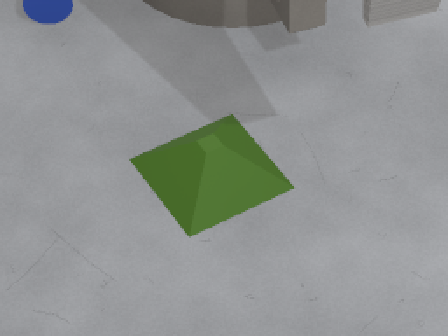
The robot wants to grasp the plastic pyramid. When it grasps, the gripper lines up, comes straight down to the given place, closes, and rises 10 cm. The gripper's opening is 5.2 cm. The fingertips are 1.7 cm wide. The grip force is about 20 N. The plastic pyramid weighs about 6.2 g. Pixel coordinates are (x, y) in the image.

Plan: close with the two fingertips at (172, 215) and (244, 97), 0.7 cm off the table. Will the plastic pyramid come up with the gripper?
No
